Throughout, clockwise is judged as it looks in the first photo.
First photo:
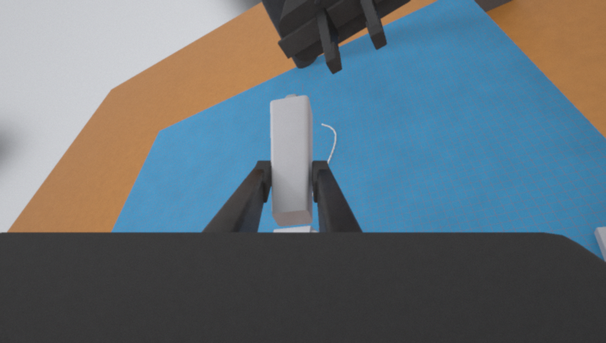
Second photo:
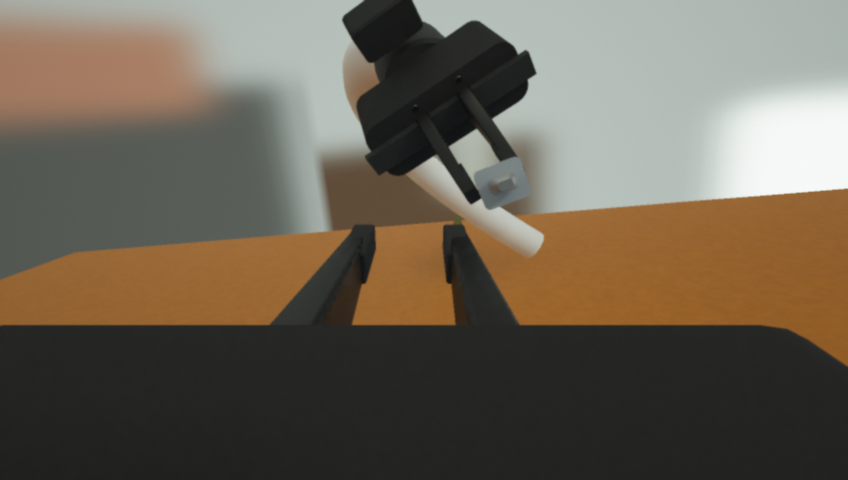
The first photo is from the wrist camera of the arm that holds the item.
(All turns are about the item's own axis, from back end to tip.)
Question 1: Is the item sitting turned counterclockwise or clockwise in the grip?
Counterclockwise

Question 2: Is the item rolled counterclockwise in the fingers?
Yes
